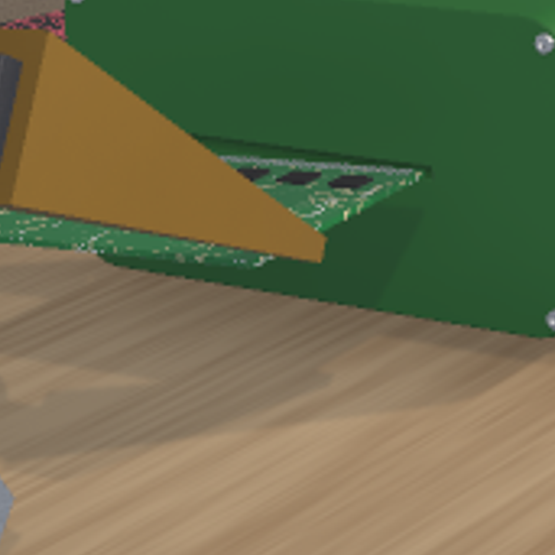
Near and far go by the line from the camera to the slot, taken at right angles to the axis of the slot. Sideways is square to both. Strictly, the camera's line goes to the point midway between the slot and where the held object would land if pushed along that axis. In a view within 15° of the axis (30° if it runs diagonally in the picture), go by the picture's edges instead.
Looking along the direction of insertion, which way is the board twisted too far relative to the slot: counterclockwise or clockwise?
counterclockwise
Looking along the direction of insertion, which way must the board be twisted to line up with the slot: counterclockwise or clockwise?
clockwise
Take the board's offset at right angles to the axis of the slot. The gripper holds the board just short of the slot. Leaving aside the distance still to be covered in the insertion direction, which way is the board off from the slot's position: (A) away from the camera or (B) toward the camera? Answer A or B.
B
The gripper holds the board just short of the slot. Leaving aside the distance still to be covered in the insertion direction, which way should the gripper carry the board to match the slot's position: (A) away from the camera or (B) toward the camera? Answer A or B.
A
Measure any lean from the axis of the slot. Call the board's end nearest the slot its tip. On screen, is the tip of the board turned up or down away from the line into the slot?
up
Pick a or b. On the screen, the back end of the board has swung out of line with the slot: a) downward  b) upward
a
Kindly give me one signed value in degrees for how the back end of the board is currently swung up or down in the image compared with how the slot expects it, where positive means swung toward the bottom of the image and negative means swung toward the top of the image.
+1.5°
